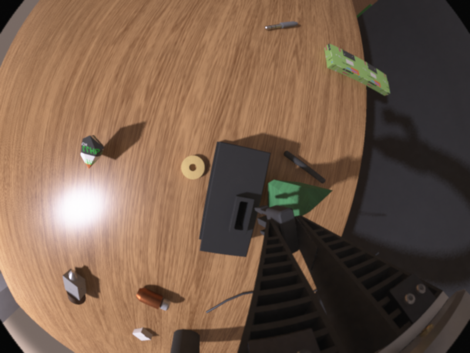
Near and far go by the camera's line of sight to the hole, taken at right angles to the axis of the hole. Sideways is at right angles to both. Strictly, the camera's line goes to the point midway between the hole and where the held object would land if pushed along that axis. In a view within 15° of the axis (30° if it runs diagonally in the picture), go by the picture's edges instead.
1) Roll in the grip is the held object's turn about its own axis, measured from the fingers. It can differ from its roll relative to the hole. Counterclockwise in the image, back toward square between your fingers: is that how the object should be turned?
No
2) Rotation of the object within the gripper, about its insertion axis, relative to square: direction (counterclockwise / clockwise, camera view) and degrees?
counterclockwise, 10.6°
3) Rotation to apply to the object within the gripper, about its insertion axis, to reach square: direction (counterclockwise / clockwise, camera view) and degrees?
clockwise, 10.6°
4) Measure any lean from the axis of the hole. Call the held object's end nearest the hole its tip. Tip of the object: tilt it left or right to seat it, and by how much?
Right by 10.0°
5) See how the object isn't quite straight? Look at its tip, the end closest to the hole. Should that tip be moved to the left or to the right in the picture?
Right
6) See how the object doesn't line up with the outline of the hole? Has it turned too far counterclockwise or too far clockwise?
counterclockwise
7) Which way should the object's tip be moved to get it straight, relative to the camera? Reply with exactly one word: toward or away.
toward
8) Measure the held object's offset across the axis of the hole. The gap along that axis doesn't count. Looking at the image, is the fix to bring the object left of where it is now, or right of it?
The fix is to bring it left.
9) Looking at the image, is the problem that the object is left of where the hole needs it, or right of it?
It's right of it.
